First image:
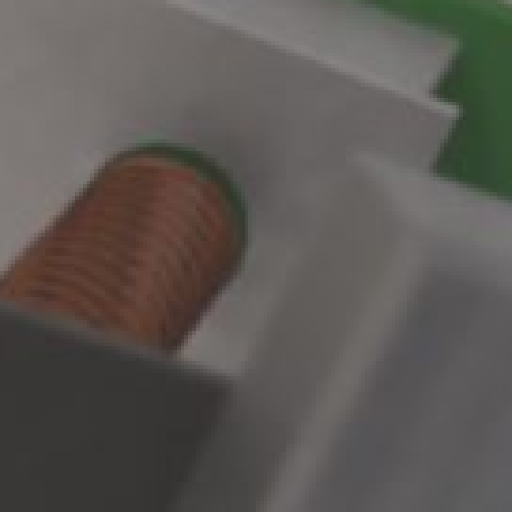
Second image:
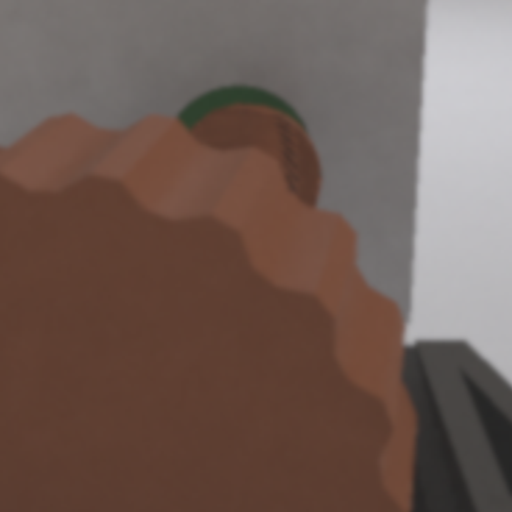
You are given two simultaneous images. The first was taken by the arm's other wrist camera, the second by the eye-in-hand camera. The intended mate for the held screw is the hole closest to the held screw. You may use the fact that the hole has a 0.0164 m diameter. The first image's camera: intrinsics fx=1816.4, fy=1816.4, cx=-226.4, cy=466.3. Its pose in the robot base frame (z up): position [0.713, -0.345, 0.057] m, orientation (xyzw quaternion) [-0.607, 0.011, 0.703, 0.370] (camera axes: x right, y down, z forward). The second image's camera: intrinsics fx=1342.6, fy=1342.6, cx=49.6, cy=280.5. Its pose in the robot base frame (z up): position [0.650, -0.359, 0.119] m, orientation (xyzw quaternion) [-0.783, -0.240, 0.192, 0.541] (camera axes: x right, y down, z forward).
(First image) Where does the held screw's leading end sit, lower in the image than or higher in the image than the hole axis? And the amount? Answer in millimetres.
1 mm higher
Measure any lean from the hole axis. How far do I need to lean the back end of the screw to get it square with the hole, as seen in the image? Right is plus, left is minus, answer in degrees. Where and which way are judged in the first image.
4°
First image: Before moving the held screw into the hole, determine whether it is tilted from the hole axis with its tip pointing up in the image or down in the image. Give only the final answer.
Up
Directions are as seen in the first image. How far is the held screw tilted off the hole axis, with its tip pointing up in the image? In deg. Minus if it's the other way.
10
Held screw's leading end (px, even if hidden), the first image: (157, 234)
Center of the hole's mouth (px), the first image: (161, 229)
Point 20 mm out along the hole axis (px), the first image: (100, 290)
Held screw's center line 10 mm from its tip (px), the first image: (118, 281)
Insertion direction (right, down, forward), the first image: [0.43, -0.36, 0.82]
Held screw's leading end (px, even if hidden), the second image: (249, 175)
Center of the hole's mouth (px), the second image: (236, 158)
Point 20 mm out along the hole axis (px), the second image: (242, 211)
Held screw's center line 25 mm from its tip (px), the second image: (208, 244)
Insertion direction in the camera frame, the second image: [0.10, -0.34, 0.93]
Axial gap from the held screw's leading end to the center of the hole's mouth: 5 mm
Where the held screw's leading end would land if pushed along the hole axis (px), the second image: (247, 162)
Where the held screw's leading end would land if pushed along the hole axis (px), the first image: (170, 220)
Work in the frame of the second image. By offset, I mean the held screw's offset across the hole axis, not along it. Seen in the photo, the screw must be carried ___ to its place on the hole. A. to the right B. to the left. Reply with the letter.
B
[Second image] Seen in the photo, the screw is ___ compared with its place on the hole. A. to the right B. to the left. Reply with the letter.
A
